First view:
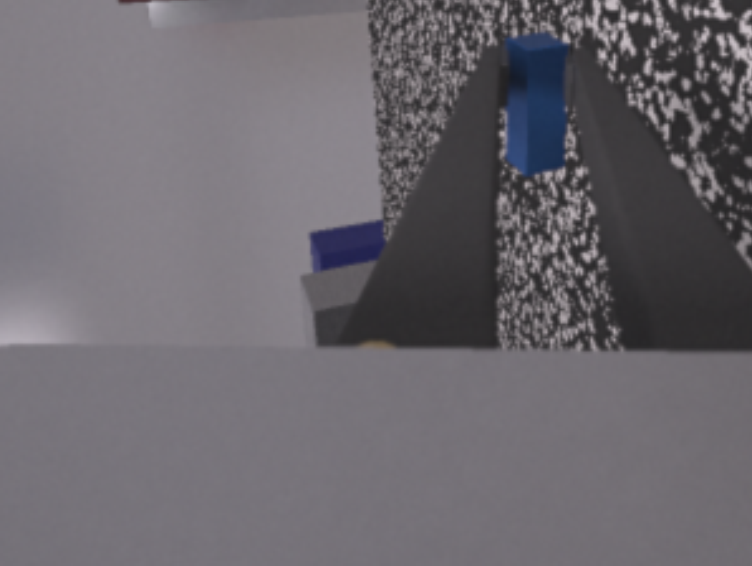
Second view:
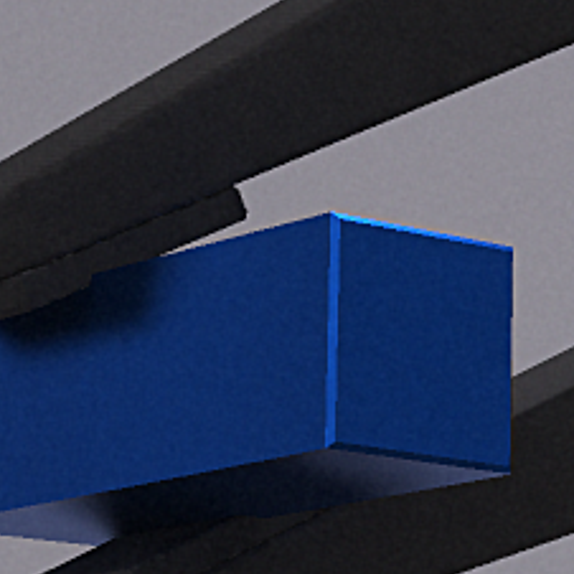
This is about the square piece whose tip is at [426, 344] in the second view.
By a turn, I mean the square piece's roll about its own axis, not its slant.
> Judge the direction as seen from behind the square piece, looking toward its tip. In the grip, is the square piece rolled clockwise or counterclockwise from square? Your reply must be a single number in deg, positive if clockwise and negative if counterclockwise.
-27.4

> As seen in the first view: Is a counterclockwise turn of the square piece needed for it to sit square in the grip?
no

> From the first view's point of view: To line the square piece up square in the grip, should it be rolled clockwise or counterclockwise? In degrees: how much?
clockwise, 27.4°
